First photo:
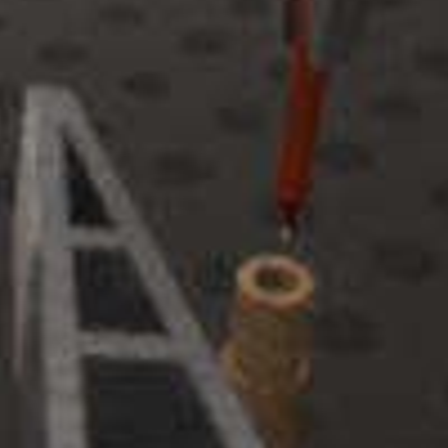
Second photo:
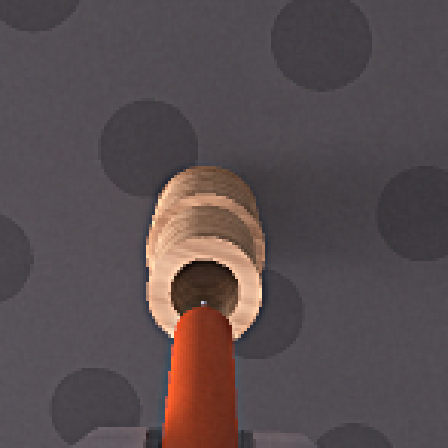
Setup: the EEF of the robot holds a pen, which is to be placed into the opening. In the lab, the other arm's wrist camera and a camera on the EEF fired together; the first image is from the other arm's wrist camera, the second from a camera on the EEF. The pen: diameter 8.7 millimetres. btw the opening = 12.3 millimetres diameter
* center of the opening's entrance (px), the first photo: (275,279)
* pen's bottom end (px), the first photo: (286,239)
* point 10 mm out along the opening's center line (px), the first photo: (279,250)
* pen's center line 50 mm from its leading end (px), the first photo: (307,77)
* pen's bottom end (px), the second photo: (204,305)
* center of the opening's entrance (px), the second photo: (204,292)
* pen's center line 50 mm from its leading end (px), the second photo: (200,421)
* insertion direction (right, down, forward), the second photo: [0.04, -0.42, 0.91]
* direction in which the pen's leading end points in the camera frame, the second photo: [0.04, -0.42, 0.91]
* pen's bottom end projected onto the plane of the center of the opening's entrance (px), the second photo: (204,284)
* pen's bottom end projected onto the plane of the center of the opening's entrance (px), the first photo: (281,278)
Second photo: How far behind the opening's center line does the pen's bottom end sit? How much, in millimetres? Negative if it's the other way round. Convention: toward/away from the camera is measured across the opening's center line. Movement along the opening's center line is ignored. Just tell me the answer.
-2
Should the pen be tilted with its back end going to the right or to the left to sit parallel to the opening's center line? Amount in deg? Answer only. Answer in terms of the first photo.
0.0°
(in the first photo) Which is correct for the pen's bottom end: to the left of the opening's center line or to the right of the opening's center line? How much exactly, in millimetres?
right, 1 mm
